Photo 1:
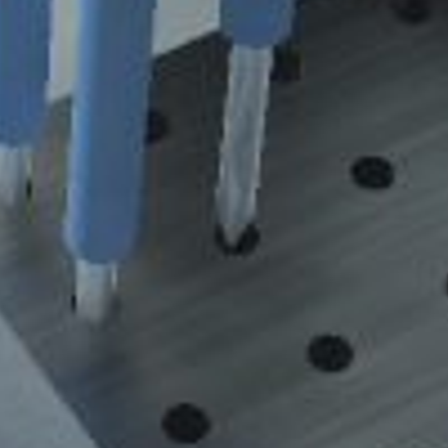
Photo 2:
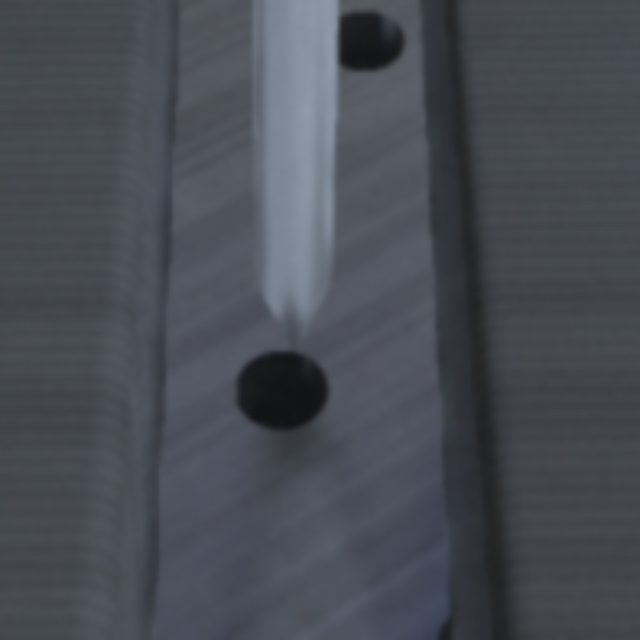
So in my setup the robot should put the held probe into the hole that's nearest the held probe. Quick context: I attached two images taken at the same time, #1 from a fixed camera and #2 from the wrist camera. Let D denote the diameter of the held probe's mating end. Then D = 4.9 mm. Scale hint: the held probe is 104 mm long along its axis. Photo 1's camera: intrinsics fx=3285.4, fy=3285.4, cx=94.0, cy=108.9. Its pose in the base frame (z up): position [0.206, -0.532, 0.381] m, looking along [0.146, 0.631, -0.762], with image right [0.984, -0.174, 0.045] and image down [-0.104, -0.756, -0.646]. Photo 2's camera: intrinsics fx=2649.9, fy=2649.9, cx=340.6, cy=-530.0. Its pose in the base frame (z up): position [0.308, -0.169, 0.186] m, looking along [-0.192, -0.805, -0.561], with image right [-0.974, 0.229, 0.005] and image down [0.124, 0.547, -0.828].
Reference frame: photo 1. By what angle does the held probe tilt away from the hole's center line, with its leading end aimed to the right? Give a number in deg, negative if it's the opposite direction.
1

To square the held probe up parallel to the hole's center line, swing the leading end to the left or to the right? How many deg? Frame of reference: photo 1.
left, 1°

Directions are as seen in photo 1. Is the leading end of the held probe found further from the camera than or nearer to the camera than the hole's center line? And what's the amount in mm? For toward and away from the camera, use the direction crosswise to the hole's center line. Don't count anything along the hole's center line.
nearer, 3 mm

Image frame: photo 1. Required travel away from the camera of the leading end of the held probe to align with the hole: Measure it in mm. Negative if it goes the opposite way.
3

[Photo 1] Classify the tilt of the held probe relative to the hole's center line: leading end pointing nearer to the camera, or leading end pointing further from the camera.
nearer

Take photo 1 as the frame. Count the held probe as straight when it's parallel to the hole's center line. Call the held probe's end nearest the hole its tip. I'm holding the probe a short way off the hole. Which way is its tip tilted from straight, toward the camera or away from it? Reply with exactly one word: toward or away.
toward

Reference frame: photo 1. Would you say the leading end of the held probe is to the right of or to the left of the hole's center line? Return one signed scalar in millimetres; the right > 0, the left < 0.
-1
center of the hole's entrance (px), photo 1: (236, 236)
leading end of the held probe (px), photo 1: (231, 245)
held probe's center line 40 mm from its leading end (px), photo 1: (254, 30)
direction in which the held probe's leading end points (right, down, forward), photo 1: [-0.04, 0.69, 0.73]
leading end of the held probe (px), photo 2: (294, 343)
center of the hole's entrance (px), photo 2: (281, 389)
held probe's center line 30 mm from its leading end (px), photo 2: (295, 35)
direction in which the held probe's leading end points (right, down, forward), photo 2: [-0.01, 0.80, 0.60]
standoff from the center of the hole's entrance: 1 mm
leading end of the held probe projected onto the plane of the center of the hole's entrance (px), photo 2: (294, 357)
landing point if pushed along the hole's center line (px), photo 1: (230, 251)
